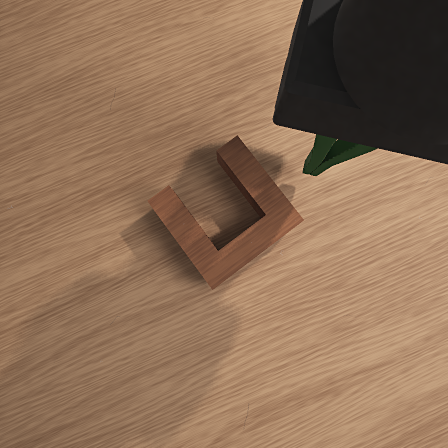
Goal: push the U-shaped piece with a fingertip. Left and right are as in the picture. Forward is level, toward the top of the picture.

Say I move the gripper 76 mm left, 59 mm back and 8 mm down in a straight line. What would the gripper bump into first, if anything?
The U-shaped piece
